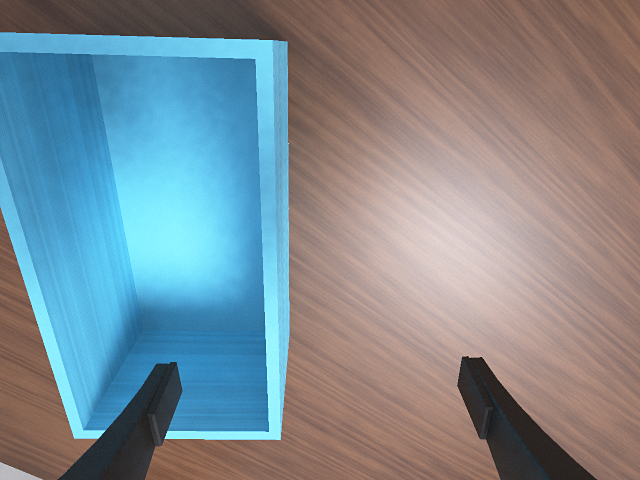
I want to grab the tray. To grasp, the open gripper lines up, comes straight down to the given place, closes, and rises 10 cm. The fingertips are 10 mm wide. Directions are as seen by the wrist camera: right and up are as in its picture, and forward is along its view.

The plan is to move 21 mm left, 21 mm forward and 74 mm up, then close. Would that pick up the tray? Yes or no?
Yes
